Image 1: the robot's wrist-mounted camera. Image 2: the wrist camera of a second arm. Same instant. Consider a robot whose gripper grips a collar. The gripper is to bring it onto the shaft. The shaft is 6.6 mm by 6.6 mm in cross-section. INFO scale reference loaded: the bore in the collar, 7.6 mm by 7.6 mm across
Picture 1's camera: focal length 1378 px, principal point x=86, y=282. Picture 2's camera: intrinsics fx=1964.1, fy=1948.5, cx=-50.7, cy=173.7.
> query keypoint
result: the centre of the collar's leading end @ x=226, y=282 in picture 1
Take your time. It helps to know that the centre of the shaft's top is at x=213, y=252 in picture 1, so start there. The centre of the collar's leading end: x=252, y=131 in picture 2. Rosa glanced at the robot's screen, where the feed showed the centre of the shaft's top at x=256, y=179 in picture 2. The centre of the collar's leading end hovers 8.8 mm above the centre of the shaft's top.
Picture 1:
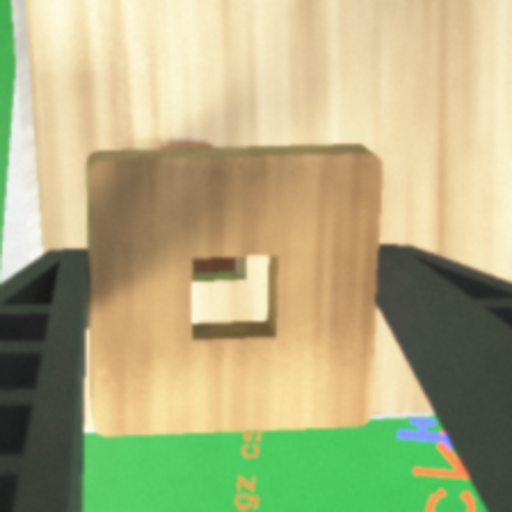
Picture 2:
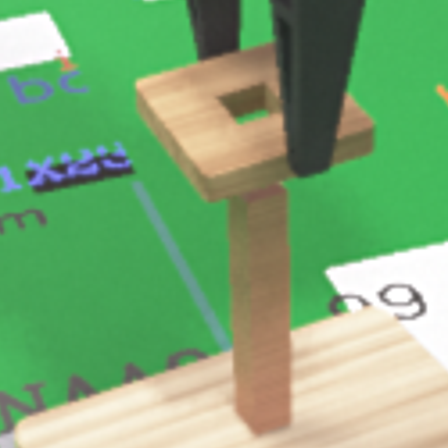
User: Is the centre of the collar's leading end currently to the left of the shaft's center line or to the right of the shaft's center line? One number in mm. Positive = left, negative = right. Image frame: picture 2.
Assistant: 0.4
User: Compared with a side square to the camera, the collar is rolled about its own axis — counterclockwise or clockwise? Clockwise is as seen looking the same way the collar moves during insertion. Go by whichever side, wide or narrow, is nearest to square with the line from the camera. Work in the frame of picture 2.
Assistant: counterclockwise
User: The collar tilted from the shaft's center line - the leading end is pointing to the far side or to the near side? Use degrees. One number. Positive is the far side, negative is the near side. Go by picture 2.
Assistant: 4
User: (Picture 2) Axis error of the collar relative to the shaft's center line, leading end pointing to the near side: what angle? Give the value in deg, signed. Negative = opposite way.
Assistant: -4
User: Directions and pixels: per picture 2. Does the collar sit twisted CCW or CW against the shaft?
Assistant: It sits twisted 2° CW.
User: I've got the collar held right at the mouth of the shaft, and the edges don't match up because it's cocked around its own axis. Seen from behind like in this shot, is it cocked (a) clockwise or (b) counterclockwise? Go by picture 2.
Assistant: a
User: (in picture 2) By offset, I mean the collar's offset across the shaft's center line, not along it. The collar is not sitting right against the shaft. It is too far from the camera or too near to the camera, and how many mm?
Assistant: Too near to the camera, by 0.7 mm.
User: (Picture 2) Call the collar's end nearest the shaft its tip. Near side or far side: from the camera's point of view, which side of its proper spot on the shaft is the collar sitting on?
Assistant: Near side
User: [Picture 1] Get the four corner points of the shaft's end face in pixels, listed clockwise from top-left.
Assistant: x=191, y=233, x=234, y=231, x=235, y=271, x=193, y=273
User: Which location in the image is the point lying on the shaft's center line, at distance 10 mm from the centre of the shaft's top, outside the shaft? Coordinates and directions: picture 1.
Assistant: x=222, y=278
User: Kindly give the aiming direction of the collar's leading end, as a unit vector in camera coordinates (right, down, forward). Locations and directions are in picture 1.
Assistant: [-0.06, -0.29, 0.96]
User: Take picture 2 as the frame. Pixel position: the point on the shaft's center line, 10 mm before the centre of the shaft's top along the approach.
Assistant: x=255, y=121
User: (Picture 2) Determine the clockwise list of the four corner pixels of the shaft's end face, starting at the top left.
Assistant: x=237, y=176, x=262, y=169, x=276, y=182, x=250, y=190
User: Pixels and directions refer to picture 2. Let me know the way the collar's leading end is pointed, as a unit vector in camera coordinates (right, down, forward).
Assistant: [0.12, 0.79, 0.60]
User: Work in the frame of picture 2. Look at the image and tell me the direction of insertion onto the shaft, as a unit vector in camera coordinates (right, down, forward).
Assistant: [0.11, 0.83, 0.54]
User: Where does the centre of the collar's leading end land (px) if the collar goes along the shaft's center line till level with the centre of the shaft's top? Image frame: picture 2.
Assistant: x=254, y=182
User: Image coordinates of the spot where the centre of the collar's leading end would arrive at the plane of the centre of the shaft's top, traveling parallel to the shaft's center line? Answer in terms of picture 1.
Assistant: x=218, y=258
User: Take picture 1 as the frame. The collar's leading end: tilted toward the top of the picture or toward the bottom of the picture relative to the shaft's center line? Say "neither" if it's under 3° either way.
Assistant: neither
